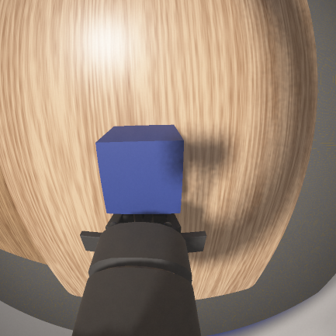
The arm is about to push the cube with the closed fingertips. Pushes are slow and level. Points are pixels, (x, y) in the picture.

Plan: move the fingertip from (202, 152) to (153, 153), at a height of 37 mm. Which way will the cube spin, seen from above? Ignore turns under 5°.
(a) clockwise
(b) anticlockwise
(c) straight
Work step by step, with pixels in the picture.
In the picture, it goes mostly left.
The center of mass is at (143, 165). Projected to the push's height, it's at (142, 171).
The push's line passes above the center of mass.
Pushing left, above the center of mass, turns it counterclockwise.
Answer: b
